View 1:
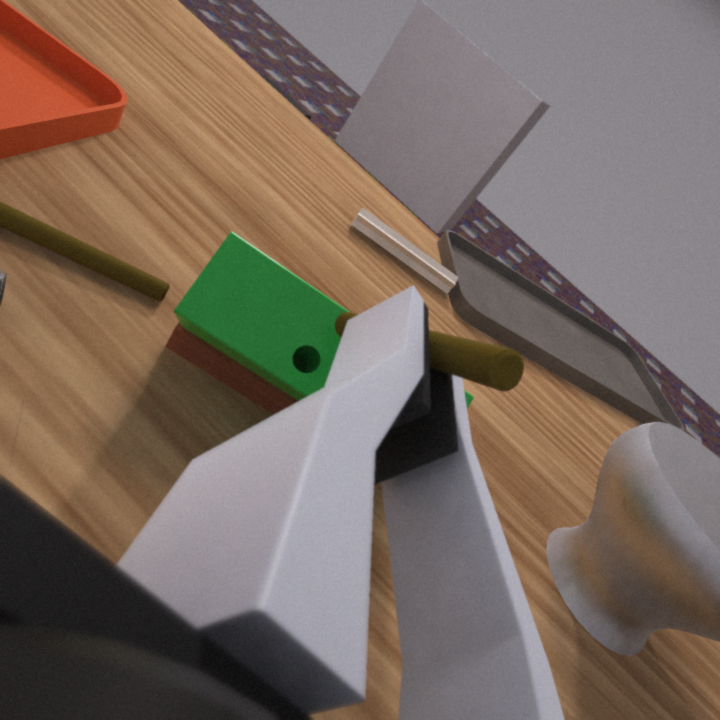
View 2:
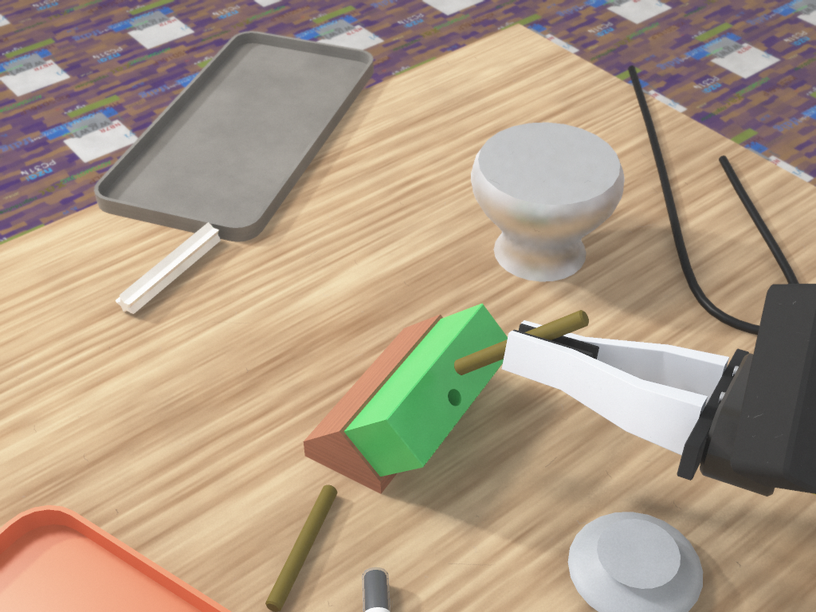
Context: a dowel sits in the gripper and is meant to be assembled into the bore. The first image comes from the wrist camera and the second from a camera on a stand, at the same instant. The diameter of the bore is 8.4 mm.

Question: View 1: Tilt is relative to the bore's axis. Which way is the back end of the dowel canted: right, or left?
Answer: It's canted right.
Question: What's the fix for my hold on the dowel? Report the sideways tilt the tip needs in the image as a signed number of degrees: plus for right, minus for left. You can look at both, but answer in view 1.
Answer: 13°
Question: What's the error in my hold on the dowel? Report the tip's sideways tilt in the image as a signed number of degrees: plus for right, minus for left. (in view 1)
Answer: -13°
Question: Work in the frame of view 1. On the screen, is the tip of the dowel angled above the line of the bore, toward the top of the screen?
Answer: Yes
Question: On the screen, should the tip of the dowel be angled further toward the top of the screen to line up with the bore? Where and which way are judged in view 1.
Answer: No
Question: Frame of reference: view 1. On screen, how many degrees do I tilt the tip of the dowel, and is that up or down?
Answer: 14°, down
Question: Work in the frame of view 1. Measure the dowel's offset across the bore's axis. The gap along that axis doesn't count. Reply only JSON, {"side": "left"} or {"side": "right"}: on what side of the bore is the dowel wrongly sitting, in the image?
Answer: {"side": "right"}
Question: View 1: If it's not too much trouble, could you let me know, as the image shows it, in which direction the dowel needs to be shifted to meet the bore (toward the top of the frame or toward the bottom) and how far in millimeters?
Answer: Toward the bottom of the frame, 9.1 mm
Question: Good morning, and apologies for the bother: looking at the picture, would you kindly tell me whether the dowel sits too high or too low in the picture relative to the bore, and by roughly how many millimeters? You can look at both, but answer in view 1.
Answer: Too high, by 9.1 mm
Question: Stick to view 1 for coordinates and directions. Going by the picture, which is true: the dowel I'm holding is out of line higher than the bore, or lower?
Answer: higher
